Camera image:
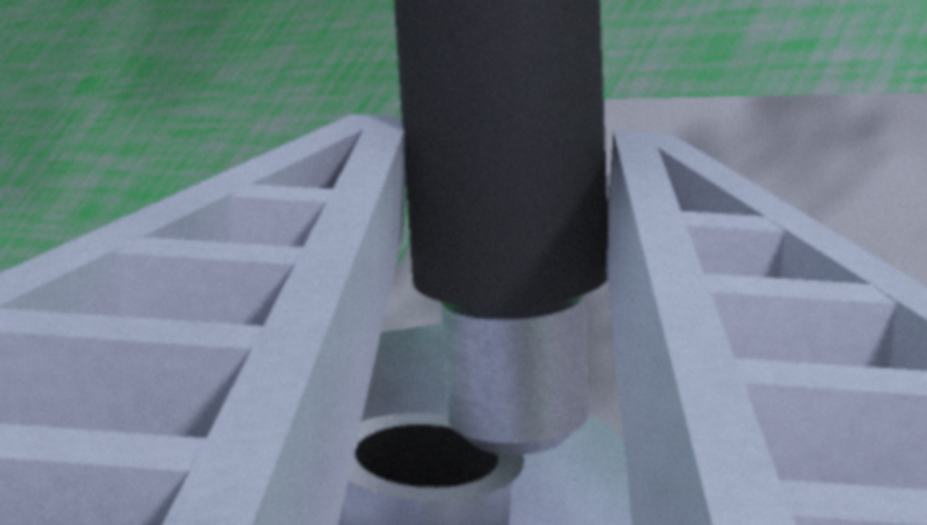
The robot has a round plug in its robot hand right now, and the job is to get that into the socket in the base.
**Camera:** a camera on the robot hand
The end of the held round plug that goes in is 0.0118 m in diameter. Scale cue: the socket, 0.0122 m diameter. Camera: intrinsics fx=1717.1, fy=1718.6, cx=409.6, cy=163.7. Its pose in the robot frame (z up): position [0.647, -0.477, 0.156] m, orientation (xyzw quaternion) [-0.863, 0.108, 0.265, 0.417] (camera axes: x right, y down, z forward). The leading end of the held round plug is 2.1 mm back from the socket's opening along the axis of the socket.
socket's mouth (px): (426, 455)
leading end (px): (519, 435)
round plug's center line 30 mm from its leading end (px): (501, 85)
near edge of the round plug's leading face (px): (519, 454)
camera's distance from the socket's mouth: 14.7 cm
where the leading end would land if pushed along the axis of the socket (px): (517, 458)

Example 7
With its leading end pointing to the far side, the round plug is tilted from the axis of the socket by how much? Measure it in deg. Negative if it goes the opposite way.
-3

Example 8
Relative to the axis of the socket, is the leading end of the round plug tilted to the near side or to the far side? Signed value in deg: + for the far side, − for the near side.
-3

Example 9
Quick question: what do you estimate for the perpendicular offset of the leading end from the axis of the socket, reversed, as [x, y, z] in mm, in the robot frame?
[-6.3, -0.2, 4.5]

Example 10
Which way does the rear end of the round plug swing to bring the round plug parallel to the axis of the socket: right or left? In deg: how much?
right, 6°

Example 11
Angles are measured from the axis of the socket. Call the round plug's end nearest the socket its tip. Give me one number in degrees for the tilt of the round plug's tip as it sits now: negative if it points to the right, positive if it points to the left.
-6°

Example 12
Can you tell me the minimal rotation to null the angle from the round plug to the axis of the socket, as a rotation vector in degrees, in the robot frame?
[1, 6, -4]
